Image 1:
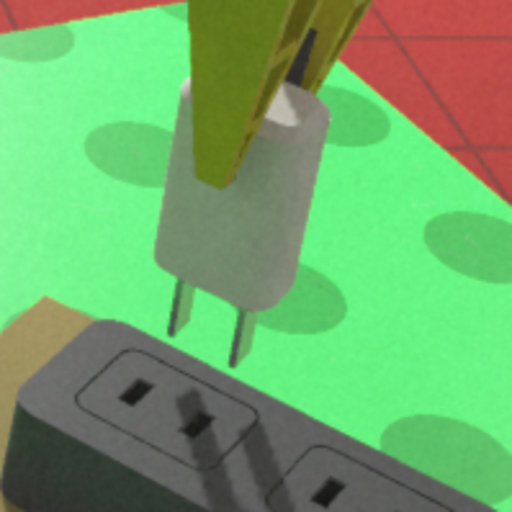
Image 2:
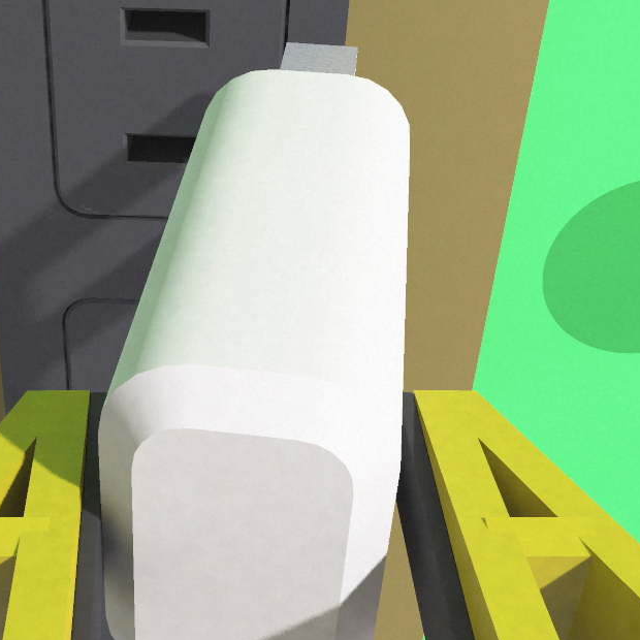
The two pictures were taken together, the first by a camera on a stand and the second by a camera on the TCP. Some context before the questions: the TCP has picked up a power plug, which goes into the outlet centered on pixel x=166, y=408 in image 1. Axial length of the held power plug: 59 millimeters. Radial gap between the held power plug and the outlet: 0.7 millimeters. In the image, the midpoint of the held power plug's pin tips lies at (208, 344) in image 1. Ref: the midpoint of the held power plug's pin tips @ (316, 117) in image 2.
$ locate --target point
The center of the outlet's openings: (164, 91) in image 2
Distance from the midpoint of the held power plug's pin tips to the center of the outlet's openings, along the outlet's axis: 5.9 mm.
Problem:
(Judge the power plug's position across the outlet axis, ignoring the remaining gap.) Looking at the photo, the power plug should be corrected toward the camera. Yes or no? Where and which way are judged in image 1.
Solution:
Yes

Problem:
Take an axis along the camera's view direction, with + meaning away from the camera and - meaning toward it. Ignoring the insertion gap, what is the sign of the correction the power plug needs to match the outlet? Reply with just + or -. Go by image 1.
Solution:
-

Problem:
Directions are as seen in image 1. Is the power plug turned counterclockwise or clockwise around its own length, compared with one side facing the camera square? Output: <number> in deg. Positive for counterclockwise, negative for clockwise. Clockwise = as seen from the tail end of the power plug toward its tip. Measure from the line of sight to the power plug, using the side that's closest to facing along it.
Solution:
-21

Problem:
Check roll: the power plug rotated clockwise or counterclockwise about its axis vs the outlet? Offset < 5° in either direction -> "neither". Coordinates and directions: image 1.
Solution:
neither

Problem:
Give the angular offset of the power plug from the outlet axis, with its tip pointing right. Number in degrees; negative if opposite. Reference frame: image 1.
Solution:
+2

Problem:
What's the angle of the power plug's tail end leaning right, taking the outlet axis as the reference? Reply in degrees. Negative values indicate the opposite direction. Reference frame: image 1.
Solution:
-2

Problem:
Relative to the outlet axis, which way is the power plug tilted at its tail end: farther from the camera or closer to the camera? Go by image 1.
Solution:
Closer

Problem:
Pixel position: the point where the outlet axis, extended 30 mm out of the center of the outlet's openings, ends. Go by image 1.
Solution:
(198, 277)

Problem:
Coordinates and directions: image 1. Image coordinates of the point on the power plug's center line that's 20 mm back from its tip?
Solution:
(223, 263)

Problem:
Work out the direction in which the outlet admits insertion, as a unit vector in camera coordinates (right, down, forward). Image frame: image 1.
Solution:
[-0.08, 0.85, 0.52]

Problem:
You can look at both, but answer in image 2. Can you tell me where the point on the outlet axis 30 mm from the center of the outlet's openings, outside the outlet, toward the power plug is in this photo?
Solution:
(135, 251)

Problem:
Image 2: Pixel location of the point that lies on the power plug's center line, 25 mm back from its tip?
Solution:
(292, 255)

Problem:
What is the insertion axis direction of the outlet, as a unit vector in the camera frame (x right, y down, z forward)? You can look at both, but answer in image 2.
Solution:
[0.07, -0.61, 0.79]

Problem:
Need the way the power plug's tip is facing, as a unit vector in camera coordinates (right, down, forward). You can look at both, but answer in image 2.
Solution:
[0.17, -0.60, 0.78]

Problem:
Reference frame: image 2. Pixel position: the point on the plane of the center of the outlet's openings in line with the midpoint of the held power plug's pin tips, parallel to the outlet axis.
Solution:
(314, 91)

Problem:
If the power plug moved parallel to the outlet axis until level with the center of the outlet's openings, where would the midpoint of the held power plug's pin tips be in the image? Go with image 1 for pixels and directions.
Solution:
(201, 369)

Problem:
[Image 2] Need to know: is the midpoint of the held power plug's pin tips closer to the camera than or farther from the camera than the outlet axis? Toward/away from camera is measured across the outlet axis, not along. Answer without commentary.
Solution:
Closer

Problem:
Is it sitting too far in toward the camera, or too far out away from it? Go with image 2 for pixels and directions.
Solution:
Too far in toward the camera
